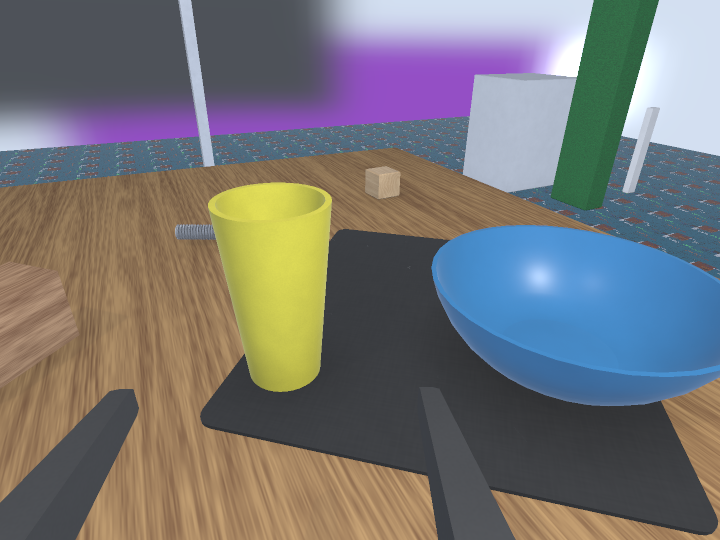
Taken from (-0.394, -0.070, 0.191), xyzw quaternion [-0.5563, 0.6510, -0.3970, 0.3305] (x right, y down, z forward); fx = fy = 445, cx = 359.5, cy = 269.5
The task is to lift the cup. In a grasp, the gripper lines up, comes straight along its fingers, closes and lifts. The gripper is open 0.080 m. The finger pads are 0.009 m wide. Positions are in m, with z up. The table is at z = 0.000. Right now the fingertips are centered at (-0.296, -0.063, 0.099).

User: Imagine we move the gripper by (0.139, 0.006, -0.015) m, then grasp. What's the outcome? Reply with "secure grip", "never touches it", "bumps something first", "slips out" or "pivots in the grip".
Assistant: secure grip

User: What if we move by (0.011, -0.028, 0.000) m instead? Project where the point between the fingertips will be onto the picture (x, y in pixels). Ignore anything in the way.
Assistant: (369, 363)

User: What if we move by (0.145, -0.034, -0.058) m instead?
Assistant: (337, 299)

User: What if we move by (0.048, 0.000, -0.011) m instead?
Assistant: (280, 332)

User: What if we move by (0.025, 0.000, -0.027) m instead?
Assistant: (283, 404)

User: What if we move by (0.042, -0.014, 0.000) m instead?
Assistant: (315, 313)

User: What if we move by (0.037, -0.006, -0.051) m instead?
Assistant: (302, 424)

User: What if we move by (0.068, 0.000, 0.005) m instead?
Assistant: (276, 270)

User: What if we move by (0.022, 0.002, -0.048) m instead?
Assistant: (283, 450)
